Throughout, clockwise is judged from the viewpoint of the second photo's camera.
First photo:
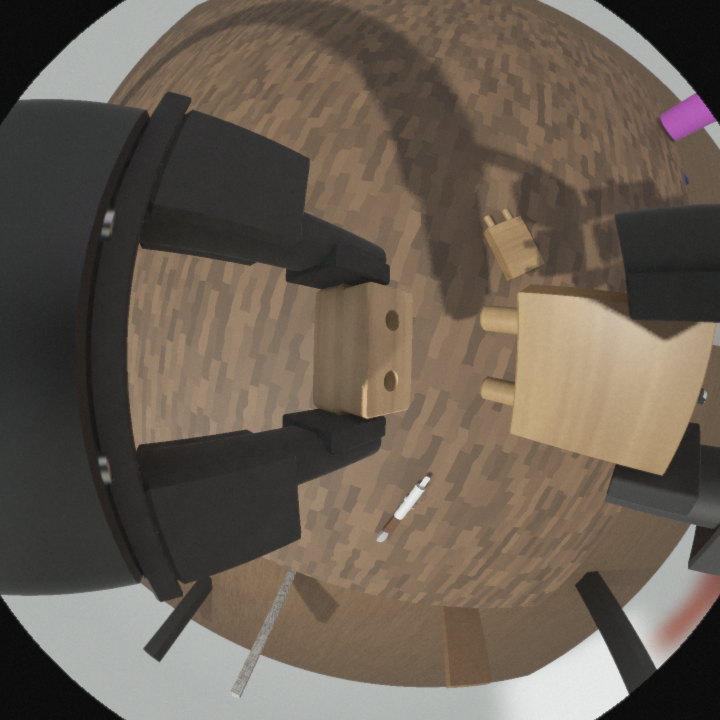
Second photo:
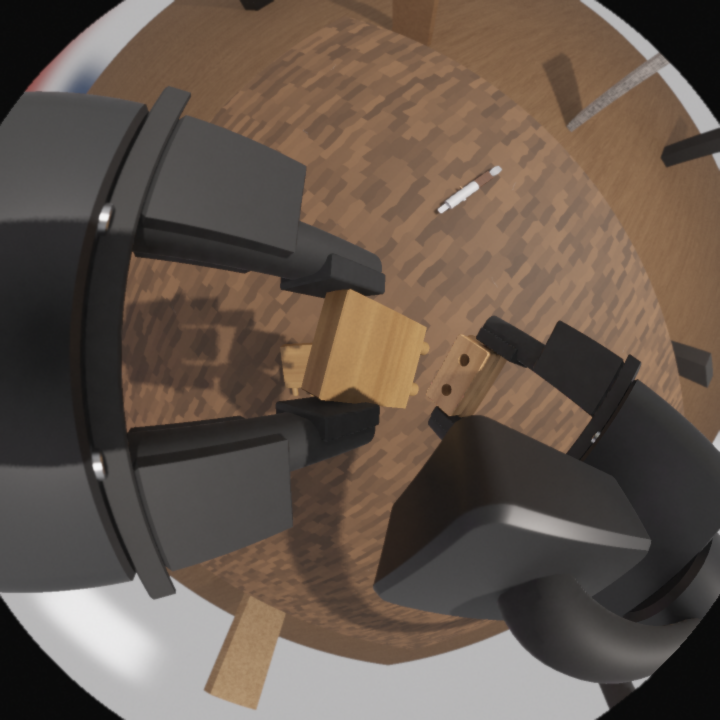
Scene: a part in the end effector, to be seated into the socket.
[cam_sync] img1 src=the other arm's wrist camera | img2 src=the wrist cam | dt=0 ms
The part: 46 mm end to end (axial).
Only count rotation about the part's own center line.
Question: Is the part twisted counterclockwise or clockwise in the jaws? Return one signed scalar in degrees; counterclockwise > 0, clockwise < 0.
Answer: -7
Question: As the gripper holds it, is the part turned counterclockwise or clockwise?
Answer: Clockwise
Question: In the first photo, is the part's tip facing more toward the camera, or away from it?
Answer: Away
